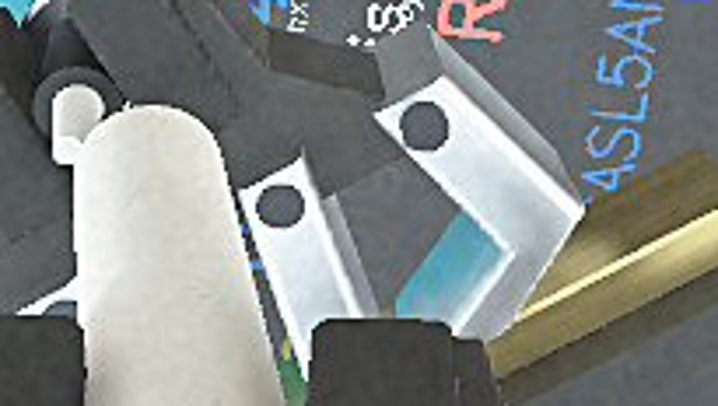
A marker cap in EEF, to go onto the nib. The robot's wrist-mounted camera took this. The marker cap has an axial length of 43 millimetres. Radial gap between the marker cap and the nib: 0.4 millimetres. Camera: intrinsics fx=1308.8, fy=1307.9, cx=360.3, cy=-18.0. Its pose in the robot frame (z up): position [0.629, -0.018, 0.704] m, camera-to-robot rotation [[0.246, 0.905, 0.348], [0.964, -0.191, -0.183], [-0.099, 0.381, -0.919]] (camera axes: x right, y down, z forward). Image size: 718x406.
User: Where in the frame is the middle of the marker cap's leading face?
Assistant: (148, 170)
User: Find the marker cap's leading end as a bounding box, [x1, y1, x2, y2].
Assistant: [74, 104, 220, 235]
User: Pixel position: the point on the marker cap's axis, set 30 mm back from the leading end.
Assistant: (180, 390)
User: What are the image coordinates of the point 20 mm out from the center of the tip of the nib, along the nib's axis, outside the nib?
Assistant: (36, 280)
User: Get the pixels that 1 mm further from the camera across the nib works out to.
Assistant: 10.7
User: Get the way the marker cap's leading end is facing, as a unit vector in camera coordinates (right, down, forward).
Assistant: [-0.22, -0.33, 0.92]
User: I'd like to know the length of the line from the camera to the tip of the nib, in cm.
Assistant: 11.4 cm
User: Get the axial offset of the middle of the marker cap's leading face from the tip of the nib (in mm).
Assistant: 1.7 mm
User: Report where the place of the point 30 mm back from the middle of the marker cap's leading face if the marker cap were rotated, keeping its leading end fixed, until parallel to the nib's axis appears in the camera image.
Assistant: (123, 396)
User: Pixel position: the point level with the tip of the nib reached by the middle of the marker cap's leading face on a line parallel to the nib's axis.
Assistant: (149, 161)
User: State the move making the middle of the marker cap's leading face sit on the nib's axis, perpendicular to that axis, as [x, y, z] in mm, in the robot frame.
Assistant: [-3.0, -6.1, 1.3]
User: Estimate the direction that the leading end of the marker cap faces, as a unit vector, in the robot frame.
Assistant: [-0.03, -0.31, -0.95]
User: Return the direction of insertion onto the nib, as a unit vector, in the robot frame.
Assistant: [0.00, -0.20, -0.98]
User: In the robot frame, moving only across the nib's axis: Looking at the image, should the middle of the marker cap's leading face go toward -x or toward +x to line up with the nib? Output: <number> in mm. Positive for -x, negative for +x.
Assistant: +3.0
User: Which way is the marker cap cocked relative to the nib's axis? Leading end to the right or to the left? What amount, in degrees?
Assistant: left, 7 deg
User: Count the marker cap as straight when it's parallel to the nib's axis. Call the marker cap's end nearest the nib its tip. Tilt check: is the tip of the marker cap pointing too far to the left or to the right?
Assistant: left
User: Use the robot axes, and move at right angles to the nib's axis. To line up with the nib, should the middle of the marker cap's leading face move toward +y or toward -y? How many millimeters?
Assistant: -y, 6.1 mm
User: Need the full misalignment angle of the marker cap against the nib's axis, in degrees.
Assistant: 7 deg
